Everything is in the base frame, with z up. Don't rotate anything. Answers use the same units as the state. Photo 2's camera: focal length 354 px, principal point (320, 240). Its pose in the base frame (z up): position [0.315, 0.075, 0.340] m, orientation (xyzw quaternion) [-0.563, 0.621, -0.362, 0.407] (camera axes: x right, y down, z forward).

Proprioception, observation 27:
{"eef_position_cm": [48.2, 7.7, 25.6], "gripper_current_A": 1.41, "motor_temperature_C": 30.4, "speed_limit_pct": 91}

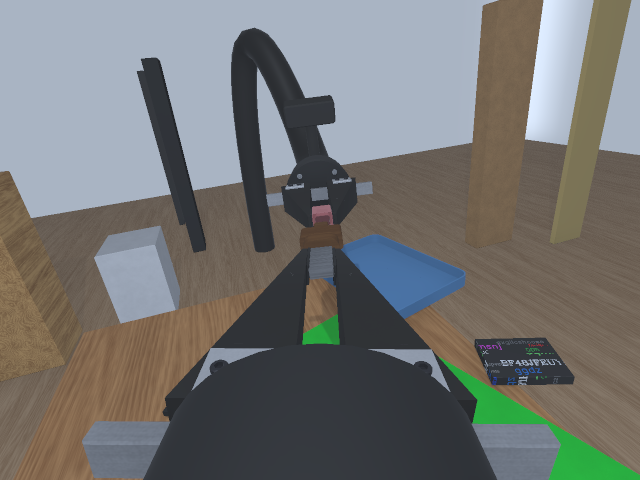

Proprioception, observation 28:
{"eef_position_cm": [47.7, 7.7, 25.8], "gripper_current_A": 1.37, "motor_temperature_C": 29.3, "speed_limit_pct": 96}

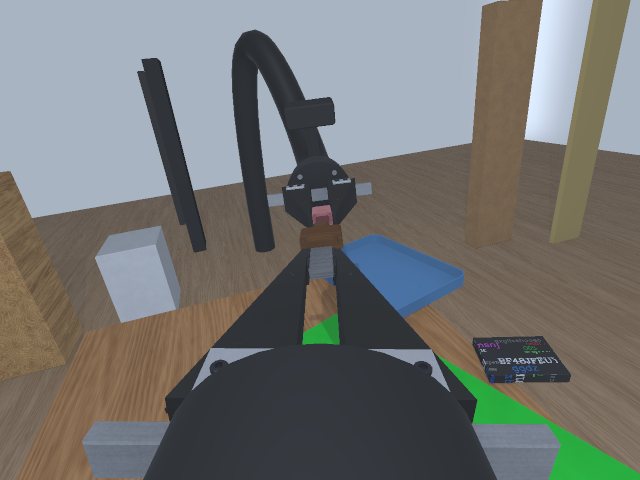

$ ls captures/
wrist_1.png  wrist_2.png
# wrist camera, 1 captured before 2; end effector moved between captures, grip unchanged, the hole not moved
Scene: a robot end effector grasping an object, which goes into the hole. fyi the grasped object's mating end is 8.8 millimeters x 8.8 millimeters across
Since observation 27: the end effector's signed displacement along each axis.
[-0.5, 0.0, 0.2]
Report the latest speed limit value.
96%
